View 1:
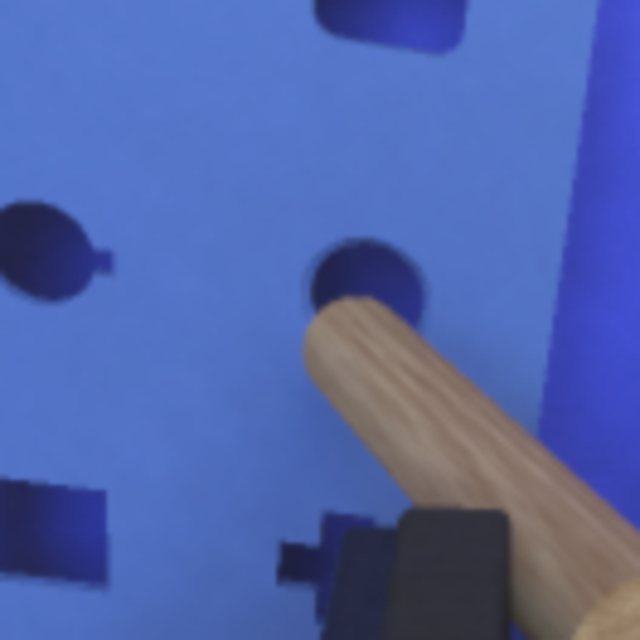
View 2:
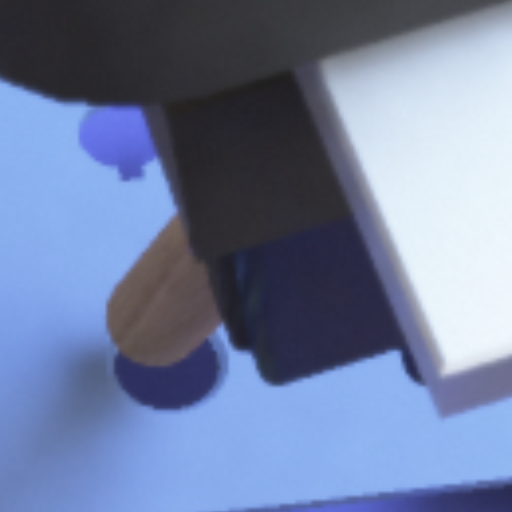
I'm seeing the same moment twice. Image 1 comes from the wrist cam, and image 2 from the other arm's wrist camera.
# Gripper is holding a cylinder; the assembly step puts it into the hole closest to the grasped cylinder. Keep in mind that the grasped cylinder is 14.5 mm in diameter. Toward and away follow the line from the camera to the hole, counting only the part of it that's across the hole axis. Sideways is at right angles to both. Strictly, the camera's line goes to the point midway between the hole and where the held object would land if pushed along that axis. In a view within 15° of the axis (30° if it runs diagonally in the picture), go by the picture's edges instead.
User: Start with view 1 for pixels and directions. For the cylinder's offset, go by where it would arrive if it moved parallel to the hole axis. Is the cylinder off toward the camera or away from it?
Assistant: away

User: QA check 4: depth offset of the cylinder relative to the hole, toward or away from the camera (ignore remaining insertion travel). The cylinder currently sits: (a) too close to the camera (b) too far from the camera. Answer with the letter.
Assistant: b

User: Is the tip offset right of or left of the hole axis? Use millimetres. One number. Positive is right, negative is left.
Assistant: 0.9

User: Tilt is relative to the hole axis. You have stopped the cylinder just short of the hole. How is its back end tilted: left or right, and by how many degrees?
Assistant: Right, 20°

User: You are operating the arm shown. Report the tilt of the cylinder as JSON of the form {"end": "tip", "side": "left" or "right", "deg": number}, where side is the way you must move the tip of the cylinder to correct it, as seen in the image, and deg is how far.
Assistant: {"end": "tip", "side": "right", "deg": 20}

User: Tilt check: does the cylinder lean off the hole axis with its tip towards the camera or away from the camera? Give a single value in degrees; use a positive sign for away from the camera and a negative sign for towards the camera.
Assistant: 13

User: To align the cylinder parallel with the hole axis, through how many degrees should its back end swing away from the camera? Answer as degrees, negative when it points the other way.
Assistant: 13

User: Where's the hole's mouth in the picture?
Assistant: [366, 300]

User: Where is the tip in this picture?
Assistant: [355, 349]

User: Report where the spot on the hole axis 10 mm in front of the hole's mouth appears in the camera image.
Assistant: [356, 325]

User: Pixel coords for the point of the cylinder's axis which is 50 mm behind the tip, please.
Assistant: [481, 480]

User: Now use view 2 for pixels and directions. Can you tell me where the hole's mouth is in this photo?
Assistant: [167, 360]

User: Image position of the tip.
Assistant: [154, 317]

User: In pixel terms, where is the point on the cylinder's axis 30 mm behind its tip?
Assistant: [203, 267]

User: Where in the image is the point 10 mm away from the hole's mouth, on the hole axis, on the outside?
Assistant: [169, 323]

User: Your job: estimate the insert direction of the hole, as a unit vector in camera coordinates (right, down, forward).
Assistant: [-0.02, 0.53, 0.85]

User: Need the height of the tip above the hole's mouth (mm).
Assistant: 12.4 mm

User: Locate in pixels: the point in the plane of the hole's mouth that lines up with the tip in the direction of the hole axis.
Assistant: [151, 364]

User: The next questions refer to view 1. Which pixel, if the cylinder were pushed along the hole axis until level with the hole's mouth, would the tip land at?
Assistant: [367, 316]

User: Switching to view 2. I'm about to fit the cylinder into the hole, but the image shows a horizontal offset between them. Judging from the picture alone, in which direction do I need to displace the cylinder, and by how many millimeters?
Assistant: Right, 2.3 mm.

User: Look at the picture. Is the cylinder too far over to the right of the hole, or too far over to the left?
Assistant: left

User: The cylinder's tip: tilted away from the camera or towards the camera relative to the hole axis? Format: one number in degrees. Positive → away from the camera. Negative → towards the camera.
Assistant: 21

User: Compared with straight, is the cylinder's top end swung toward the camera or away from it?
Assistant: The top end is swung toward the camera.
